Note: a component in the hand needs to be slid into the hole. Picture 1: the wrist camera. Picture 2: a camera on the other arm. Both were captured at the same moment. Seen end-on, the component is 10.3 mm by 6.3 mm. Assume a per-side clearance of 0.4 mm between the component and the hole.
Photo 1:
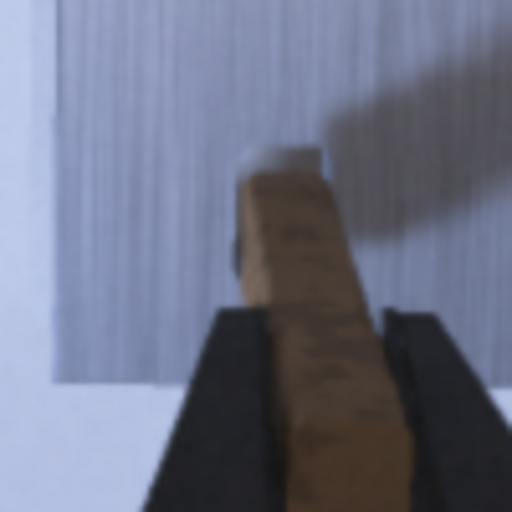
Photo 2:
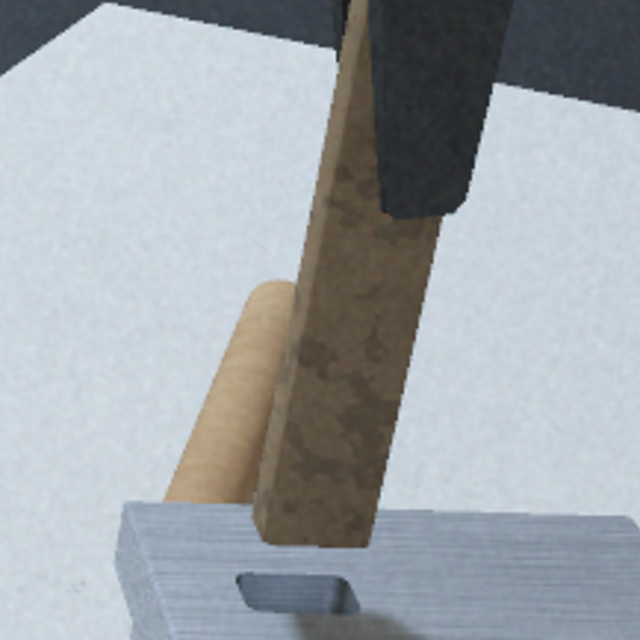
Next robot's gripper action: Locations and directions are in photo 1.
It's lined up and straight, so slide it straight in.
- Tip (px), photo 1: (285,240)
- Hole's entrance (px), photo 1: (282,216)
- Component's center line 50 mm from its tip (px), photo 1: (339,475)
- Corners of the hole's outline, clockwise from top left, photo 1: (236,144), (331,146), (326,288), (233,286)
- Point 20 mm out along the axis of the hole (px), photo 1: (298,289)
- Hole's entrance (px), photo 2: (297,593)
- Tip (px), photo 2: (309,530)
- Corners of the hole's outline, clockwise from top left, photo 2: (231,571), (345,575), (365,615), (248,611)
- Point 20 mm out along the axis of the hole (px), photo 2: (336,404)
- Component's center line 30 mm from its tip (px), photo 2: (372,230)
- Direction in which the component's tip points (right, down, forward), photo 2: [-0.07, 0.86, 0.51]
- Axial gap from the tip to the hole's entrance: 0.7 cm
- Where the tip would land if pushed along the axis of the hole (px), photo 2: (297,592)
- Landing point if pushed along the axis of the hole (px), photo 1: (280,217)

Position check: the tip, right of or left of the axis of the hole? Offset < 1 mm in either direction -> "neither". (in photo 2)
neither
